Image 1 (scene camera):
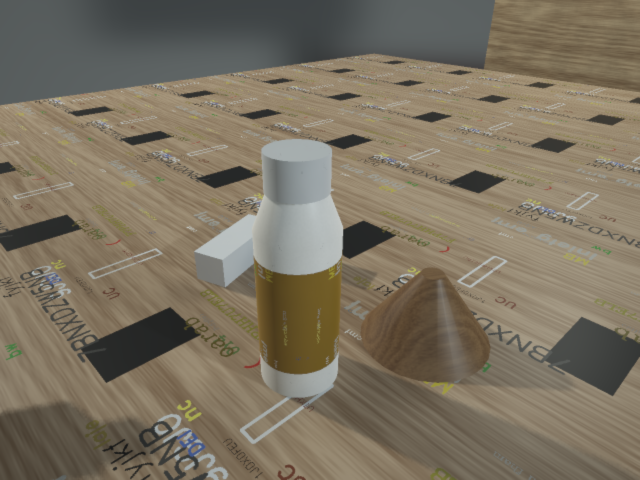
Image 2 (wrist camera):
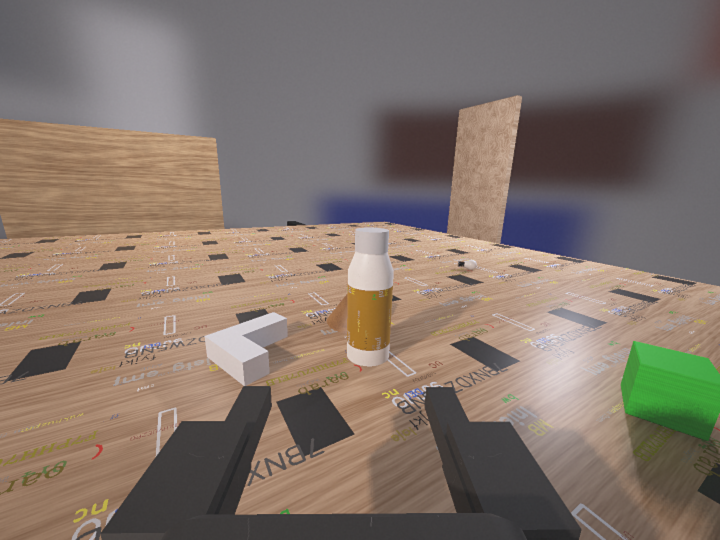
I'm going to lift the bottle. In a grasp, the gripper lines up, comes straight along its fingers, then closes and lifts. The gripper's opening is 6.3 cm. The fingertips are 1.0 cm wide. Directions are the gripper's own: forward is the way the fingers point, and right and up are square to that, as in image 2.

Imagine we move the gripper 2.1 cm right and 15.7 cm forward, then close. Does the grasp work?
Yes

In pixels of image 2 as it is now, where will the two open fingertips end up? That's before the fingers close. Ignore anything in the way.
(338, 280) and (407, 281)
